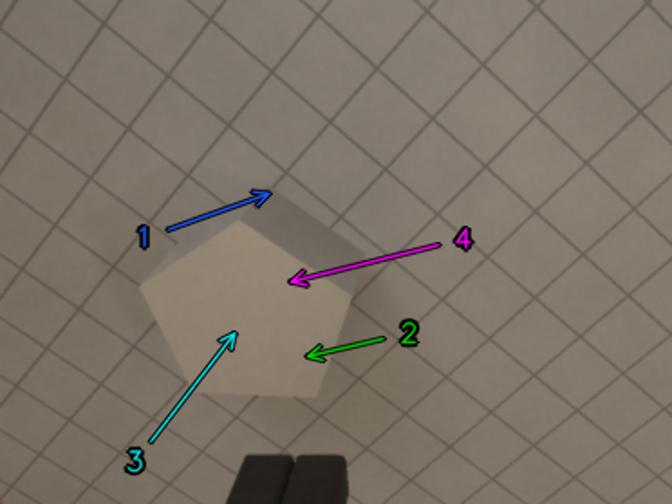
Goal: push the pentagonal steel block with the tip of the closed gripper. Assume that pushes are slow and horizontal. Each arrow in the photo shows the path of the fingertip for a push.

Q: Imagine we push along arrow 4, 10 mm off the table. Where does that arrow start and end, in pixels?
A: From (439, 244) to (291, 281)

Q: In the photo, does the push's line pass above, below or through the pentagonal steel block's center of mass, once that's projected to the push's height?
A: Through it

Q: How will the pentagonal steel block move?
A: It slides along with almost no turn.
